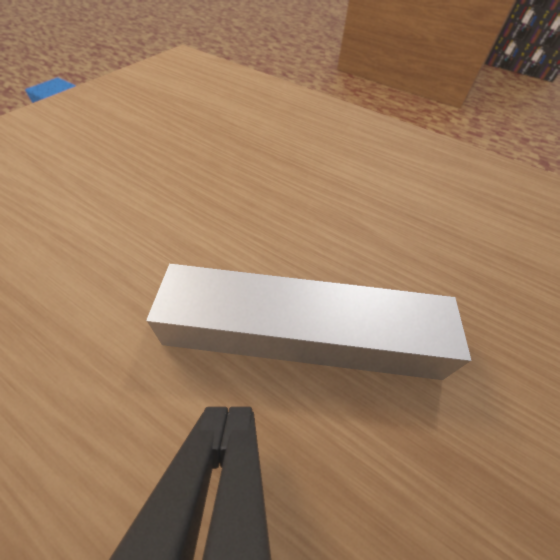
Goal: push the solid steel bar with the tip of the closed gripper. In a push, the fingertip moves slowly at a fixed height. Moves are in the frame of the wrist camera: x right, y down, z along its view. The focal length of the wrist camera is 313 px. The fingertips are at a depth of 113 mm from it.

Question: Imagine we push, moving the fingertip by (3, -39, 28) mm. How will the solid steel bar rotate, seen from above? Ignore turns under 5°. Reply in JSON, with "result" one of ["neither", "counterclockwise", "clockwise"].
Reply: {"result": "clockwise"}

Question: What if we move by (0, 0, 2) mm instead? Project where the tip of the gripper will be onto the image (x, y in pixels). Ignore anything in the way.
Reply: (229, 412)

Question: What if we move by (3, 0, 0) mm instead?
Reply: (238, 415)

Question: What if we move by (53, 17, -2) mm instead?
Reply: (376, 465)

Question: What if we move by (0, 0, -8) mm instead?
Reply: (224, 426)

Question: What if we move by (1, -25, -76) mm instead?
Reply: (134, 478)
